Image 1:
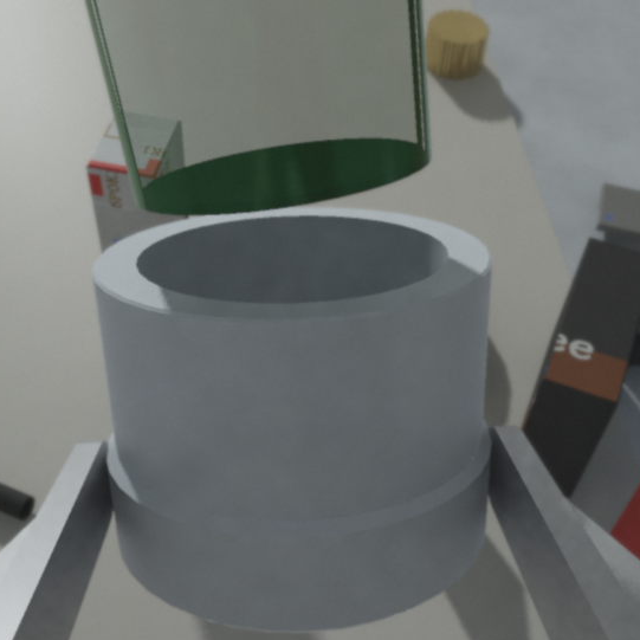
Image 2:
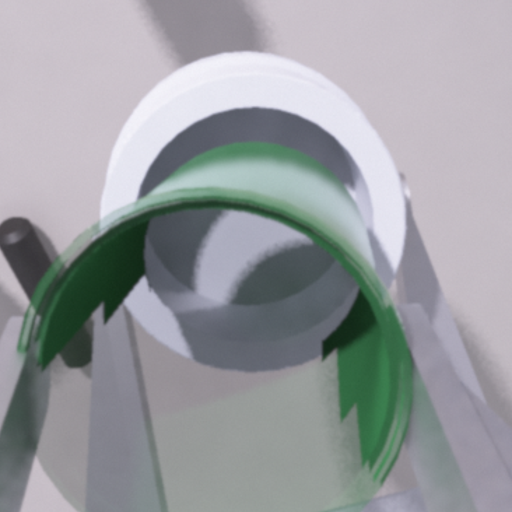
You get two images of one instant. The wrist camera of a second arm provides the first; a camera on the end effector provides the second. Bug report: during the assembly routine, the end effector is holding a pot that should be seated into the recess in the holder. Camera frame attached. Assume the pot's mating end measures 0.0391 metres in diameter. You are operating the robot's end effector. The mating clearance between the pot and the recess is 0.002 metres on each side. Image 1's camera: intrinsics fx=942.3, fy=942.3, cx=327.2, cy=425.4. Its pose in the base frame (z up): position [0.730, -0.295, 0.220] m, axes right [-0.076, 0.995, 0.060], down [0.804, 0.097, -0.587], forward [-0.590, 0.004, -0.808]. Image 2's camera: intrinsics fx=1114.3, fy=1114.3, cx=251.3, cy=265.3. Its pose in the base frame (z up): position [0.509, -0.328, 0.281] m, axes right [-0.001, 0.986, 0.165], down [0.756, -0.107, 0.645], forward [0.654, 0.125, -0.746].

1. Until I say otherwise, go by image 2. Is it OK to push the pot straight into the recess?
No. Tilt the pot's back end 7° right, pivoting on its tip. Shift the pot 2.7 mm toward the top of the picture. Then slide it straight in.
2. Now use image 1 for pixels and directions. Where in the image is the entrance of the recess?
(292, 253)
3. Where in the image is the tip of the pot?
(283, 175)
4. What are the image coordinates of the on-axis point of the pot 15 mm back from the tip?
(264, 54)
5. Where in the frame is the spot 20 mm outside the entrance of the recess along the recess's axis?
(287, 102)
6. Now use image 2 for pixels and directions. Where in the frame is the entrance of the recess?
(253, 227)
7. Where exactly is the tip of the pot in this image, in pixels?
(253, 256)
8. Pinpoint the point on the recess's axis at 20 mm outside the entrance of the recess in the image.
(259, 252)
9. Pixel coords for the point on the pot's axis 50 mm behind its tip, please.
(224, 348)
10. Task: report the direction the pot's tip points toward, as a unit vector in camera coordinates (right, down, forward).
[0.08, -0.24, 0.97]
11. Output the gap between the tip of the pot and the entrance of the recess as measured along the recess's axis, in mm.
11.2 mm
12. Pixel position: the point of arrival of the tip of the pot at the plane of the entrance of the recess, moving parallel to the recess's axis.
(251, 242)
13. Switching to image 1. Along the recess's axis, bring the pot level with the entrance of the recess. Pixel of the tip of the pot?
(286, 258)
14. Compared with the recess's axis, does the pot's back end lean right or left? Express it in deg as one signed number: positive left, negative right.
7
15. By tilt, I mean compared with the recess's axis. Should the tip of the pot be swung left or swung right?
It should be swung left.
